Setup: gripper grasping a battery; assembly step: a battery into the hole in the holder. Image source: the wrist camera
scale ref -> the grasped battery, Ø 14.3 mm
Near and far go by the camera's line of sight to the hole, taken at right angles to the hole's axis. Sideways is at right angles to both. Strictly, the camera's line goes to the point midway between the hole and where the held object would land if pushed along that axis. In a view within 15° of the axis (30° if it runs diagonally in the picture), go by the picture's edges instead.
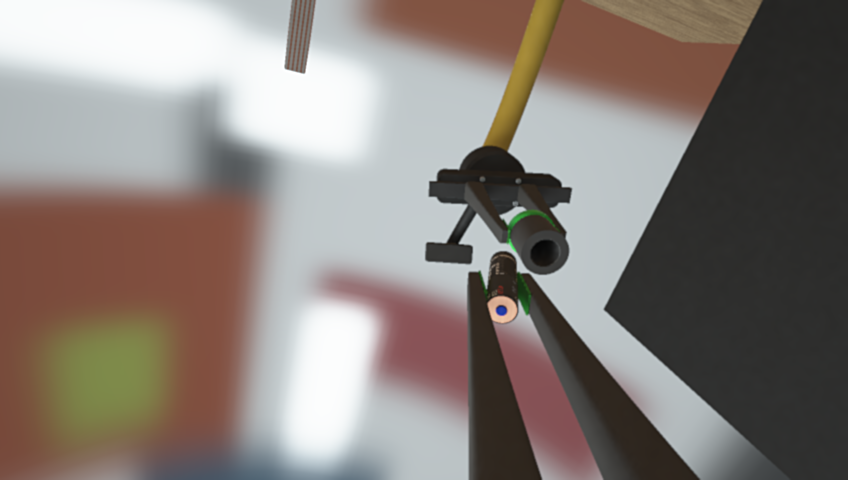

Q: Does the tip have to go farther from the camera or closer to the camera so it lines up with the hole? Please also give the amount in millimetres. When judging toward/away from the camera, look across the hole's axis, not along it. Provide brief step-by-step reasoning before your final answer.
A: Tip at (503, 262), hole at (545, 253)
Gap along the axis ≈ 20.8 mm
Pushed straight in, it lands at (496, 248)
Its miss has a component of 27.8 px closer to the camera
Scale that way ≈ 1.55 px/mm
Offset = 27.8 / 1.55 = 17.9 mm
So: 17.9 mm farther
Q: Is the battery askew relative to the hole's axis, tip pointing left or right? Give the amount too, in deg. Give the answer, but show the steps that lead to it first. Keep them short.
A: Tip at (503, 262)
50 mm back along its center line: (501, 309)
If it were straight, that would be at (524, 310)
The difference has a component of 19.8 px left
At about 2.36 px/mm, that's 19.8 / 2.36 = 8.4 mm
Its back end leans asin(8.4 / 50) = 10° that way, so its tip points right
So: 10° right
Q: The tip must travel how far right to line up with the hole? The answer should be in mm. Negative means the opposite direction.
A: 22.6
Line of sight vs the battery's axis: 24°
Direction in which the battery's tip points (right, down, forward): [0.19, -0.35, 0.92]
